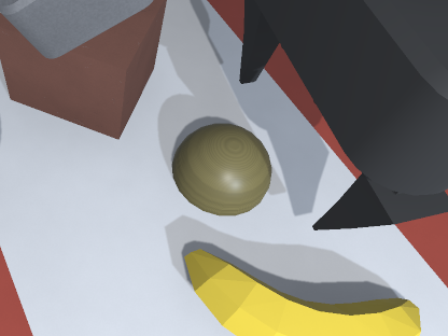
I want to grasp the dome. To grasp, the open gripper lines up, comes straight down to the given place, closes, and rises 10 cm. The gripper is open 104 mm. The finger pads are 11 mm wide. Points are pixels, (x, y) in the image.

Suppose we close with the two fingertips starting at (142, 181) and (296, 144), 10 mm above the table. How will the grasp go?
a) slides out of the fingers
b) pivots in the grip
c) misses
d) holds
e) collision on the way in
d
